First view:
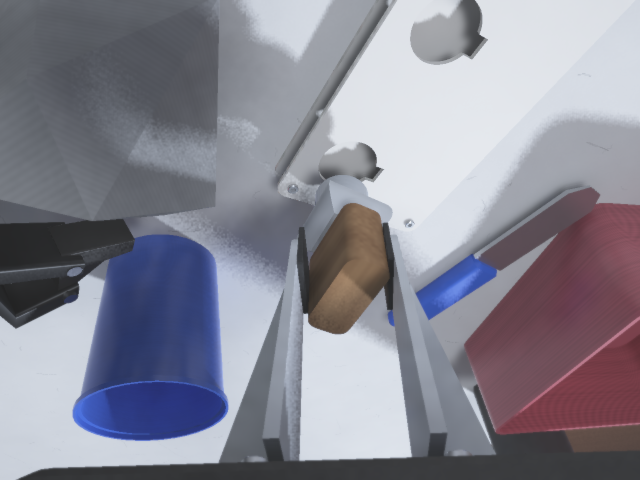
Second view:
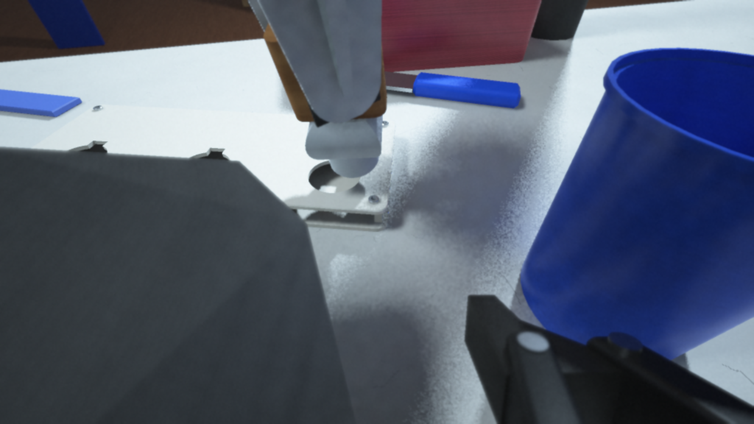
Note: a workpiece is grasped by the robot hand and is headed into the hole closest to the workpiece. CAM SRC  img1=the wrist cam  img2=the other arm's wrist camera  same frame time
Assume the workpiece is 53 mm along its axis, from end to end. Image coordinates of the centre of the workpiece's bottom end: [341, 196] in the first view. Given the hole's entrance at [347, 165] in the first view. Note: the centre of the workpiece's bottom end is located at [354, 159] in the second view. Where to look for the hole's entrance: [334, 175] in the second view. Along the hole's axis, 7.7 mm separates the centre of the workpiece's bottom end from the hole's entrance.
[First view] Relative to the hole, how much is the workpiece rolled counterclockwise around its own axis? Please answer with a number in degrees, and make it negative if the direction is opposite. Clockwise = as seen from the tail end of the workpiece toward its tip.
2

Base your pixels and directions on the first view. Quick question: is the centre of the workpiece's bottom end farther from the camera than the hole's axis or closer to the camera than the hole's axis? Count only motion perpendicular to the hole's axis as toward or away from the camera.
Farther

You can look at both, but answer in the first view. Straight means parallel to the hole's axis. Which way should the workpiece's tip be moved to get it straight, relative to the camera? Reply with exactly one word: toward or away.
toward

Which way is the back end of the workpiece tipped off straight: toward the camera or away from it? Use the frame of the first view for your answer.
The back end is tipped toward the camera.

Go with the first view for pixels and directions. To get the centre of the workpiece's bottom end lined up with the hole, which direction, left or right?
Right

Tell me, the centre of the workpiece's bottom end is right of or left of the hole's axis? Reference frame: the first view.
Left

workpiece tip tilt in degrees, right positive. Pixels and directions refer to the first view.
6

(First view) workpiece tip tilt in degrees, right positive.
6

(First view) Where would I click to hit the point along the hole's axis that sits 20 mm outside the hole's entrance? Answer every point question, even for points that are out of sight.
[358, 204]

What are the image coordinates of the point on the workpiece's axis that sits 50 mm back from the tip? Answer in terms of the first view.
[346, 293]

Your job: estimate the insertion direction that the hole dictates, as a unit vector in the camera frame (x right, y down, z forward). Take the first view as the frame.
[-0.14, -0.76, 0.64]

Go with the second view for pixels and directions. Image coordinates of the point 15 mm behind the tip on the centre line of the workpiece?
[347, 131]

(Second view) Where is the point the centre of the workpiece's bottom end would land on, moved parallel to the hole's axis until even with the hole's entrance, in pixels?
[355, 174]

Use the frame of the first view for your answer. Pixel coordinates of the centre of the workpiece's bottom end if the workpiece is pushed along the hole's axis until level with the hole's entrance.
[338, 182]

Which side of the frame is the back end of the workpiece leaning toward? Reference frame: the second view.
Left

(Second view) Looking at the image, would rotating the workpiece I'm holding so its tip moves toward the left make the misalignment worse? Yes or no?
No
